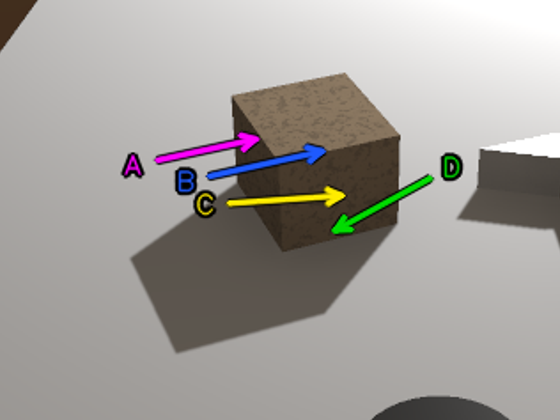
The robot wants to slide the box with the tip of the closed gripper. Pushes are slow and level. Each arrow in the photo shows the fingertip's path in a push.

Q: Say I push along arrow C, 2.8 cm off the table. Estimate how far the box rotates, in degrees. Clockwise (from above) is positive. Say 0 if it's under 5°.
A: -38

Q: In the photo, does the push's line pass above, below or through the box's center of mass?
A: Below it

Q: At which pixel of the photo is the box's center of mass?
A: (314, 159)
